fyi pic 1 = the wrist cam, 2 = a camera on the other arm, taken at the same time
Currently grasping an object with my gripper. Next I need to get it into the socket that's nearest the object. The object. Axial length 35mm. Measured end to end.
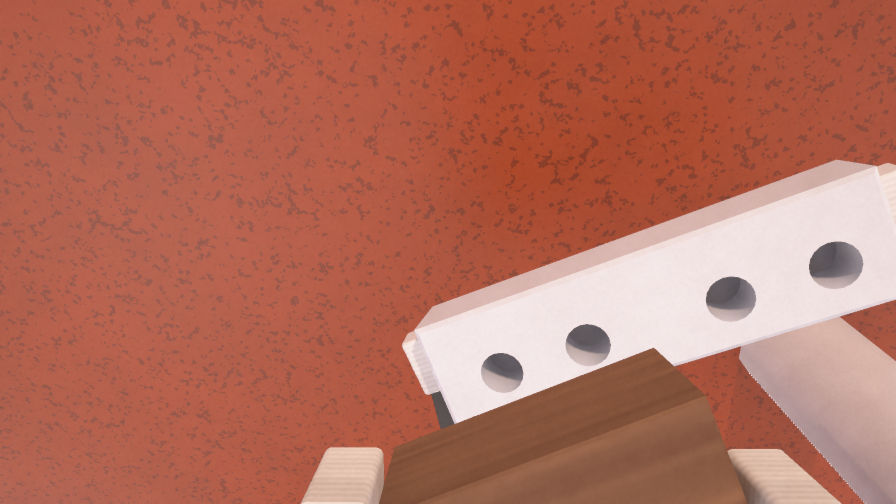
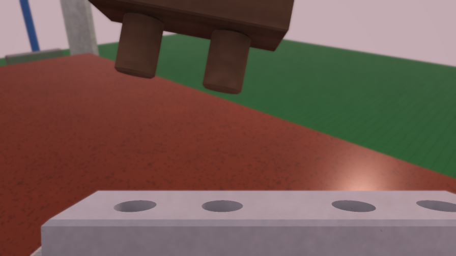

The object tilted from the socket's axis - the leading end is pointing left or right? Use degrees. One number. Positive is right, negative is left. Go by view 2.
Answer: -10.7
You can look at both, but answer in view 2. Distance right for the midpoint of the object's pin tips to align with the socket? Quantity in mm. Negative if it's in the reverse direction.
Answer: 0.0
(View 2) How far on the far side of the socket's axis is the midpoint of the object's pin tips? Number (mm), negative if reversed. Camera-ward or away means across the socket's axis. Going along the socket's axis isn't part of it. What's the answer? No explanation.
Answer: 0.1
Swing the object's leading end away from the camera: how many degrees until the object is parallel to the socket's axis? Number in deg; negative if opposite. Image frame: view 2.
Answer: 0.0
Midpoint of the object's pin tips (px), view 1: [535, 417]
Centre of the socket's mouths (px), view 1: [544, 359]
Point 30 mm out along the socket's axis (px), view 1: [535, 423]
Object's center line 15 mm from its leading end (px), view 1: [544, 455]
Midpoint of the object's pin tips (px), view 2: [178, 82]
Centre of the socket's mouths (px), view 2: [178, 205]
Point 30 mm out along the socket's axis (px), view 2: [177, 74]
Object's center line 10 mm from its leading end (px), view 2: [186, 39]
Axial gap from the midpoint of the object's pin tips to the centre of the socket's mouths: 28.1 mm
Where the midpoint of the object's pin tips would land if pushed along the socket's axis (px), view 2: [178, 205]
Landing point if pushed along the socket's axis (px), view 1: [543, 359]
